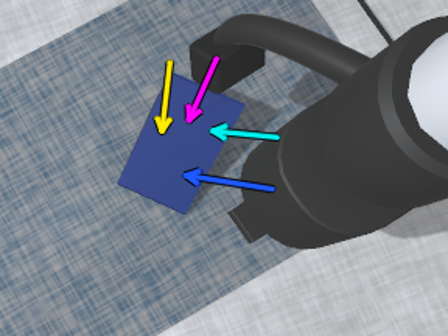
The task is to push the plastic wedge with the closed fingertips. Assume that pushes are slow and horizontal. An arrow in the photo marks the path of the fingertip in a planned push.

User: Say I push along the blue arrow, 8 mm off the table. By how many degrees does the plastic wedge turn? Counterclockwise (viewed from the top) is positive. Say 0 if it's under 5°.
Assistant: -28

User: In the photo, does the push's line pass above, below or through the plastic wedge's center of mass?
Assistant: Below it

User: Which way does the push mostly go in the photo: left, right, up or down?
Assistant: left

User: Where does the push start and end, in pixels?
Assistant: From (272, 189) to (185, 175)
